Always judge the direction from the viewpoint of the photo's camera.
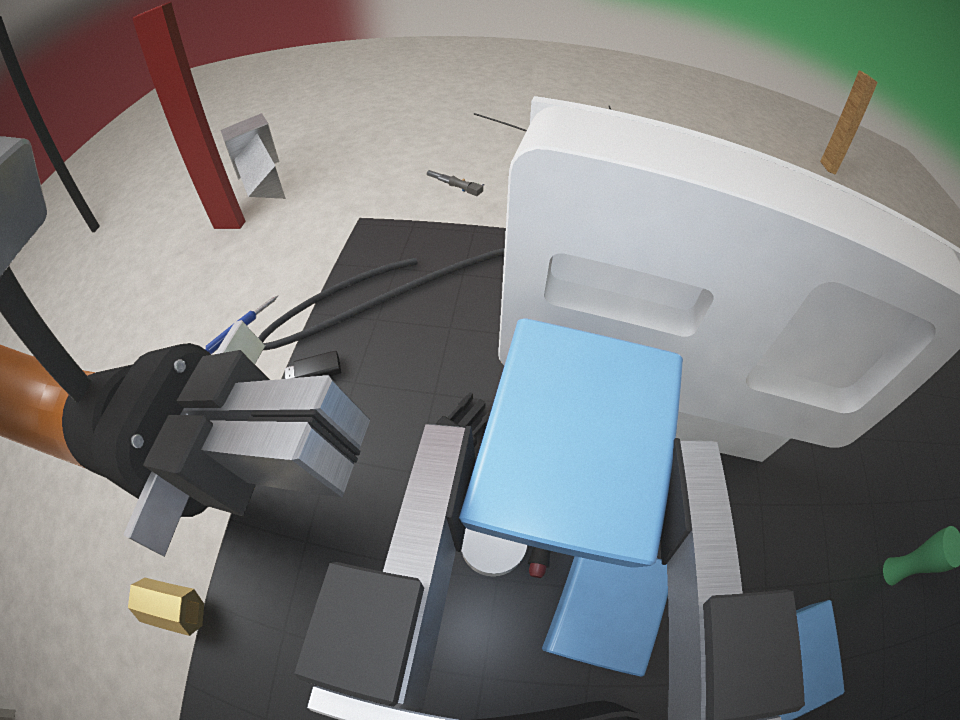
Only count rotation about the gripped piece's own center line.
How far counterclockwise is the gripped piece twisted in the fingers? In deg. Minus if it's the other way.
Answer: -4
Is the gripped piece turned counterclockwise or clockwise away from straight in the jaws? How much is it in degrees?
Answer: clockwise, 4°
